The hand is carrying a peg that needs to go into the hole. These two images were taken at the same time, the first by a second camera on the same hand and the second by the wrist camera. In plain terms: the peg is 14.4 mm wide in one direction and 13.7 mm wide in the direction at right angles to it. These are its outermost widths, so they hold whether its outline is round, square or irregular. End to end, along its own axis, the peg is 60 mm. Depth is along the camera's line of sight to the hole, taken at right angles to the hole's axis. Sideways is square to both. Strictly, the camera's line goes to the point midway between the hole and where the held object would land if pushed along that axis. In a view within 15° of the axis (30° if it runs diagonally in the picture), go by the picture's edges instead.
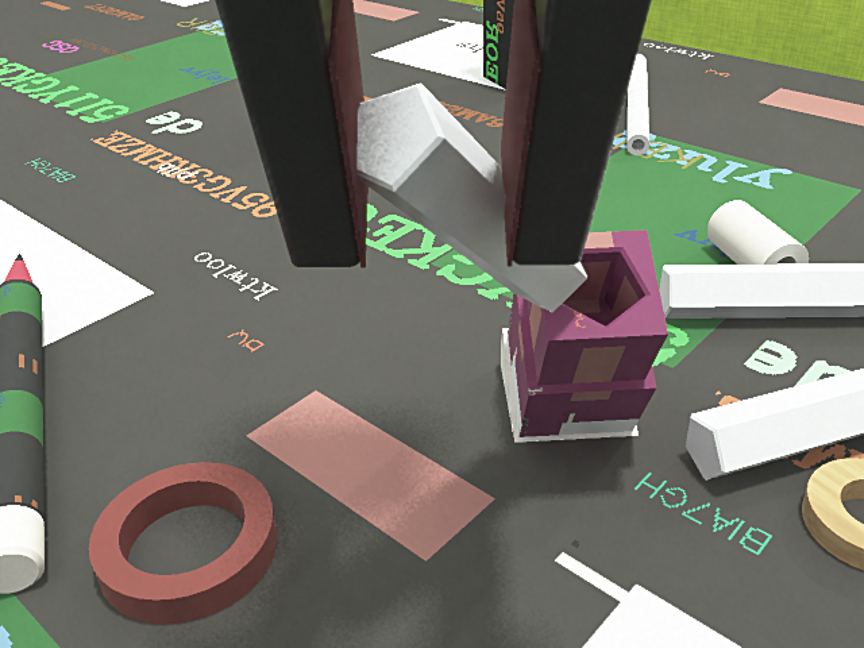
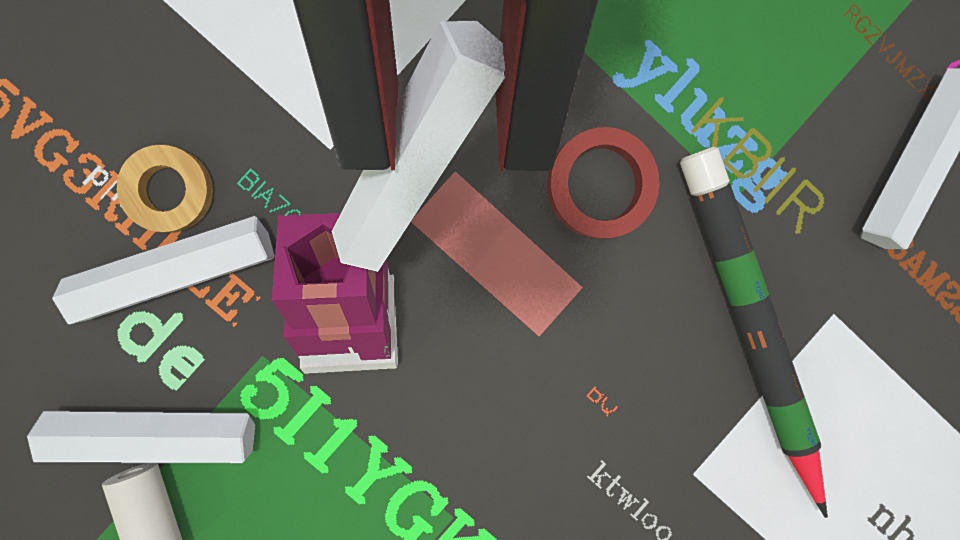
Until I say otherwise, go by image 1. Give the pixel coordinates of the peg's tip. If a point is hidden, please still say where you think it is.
(549, 274)
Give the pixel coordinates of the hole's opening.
(599, 283)
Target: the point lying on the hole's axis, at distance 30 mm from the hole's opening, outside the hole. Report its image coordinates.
(630, 186)
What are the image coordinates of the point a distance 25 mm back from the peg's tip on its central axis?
(498, 229)
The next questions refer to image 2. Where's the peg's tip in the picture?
(359, 247)
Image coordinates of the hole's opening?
(321, 254)
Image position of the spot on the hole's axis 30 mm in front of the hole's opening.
(292, 186)
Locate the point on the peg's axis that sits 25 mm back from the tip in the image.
(399, 179)
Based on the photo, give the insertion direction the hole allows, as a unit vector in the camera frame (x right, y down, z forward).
[-0.05, 0.43, 0.90]
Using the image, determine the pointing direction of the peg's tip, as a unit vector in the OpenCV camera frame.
[-0.47, 0.55, 0.69]
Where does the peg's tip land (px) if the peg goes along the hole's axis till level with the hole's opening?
(361, 254)
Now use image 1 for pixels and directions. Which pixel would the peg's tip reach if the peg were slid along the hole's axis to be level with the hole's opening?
(547, 284)
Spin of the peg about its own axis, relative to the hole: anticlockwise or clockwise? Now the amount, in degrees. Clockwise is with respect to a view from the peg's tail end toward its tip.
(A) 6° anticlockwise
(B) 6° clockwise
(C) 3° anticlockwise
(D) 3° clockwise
D
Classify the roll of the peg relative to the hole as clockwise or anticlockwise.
Clockwise
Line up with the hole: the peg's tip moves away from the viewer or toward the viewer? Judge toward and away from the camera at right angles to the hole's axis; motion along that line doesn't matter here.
Away
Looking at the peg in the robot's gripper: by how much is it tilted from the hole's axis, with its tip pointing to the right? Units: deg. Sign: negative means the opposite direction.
21
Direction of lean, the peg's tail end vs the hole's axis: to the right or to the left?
Left
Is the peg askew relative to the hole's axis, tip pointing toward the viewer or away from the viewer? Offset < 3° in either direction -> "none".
Away
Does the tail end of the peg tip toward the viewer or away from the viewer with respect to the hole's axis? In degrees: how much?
20° toward
